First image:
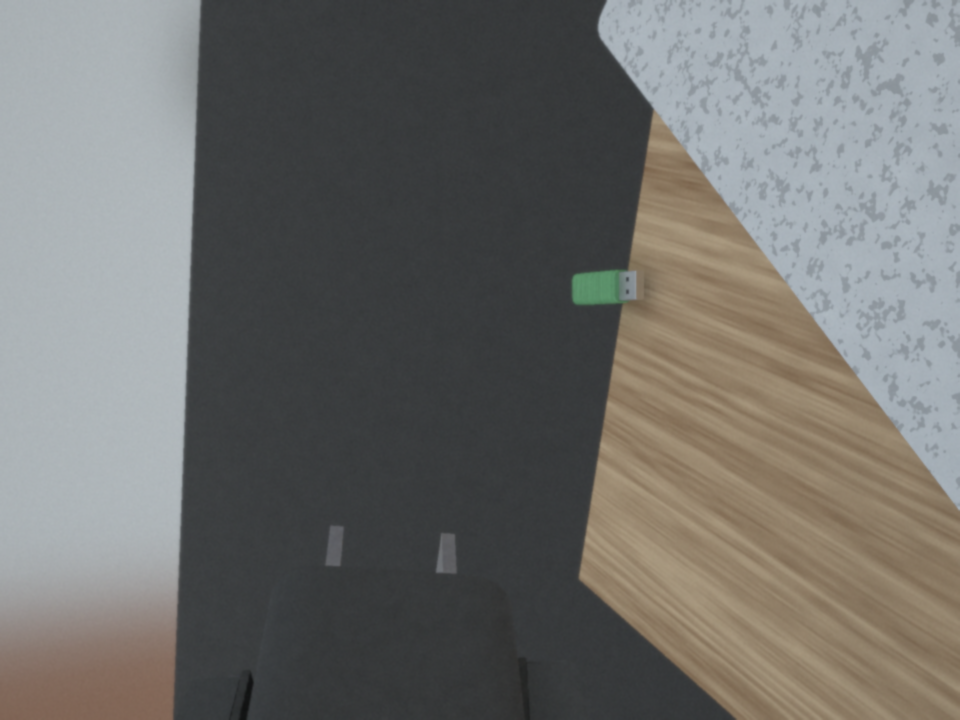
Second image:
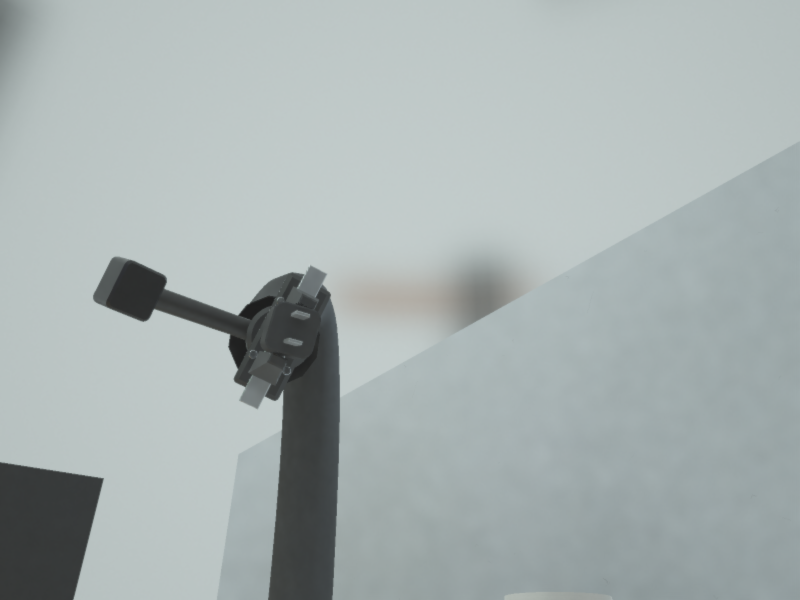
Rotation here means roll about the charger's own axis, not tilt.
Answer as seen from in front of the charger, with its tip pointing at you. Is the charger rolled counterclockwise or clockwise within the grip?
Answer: counterclockwise
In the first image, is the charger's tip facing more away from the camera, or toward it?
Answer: away
